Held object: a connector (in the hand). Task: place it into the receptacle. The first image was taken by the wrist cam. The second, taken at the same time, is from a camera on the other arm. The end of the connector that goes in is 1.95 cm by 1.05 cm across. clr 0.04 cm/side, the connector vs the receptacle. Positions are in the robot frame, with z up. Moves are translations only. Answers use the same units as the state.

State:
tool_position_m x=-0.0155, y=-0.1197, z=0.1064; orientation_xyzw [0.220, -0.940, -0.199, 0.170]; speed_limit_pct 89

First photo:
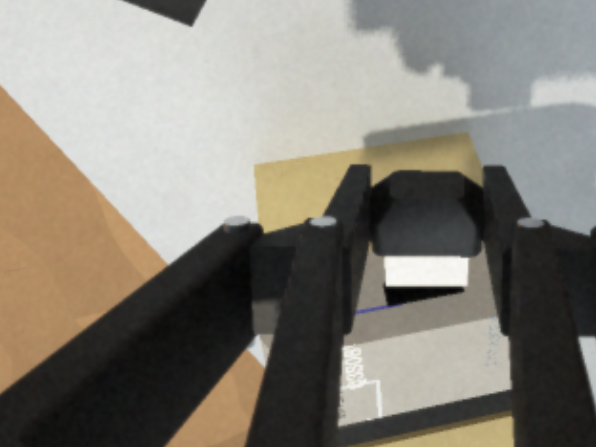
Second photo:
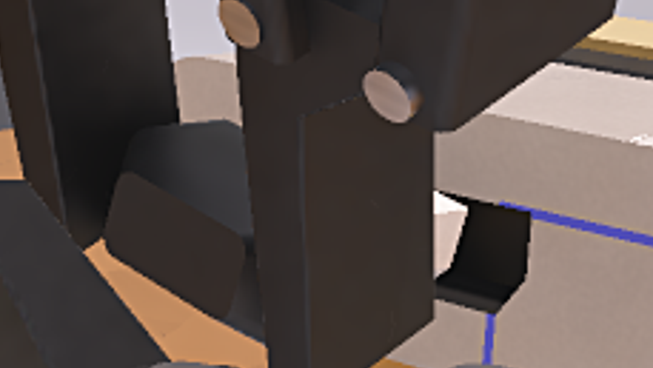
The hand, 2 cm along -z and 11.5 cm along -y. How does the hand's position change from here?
x=0.0000, y=-0.1150, z=-0.0200
